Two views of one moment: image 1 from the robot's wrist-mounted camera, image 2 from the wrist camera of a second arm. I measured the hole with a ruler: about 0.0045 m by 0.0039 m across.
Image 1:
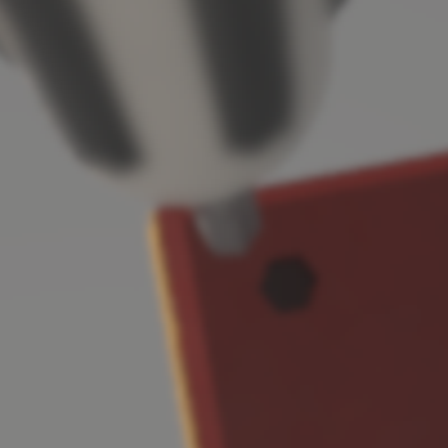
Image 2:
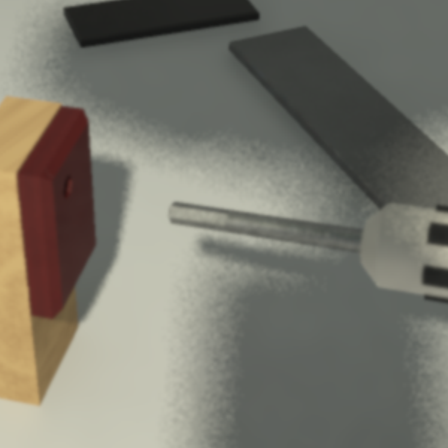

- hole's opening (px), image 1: (289, 284)
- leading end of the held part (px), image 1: (230, 226)
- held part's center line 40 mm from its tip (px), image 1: (173, 18)
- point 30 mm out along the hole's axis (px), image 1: (335, 217)
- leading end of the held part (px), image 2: (171, 212)
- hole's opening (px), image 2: (67, 187)
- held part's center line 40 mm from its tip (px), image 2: (417, 249)
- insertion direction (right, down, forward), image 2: [-0.96, -0.14, 0.24]
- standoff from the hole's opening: 20 mm
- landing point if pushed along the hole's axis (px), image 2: (57, 194)
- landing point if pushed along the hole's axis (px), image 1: (214, 270)
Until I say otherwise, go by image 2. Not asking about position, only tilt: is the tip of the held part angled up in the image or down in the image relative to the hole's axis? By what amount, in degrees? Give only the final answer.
0°
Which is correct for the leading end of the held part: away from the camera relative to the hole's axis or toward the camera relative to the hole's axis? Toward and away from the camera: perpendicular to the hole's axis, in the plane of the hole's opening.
toward
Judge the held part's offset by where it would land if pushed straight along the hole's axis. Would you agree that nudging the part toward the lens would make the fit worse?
Yes
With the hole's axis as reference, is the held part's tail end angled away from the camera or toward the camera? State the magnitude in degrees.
toward, 8°
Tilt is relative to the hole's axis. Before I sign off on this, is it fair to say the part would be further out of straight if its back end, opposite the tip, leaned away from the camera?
No
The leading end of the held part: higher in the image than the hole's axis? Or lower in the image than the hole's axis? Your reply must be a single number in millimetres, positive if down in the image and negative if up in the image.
2
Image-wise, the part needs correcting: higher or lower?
Higher
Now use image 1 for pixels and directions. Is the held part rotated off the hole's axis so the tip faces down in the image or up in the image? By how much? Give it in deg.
down, 4°
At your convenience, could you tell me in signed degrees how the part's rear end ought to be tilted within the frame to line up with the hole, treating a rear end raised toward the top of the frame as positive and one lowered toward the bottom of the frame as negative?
-4°
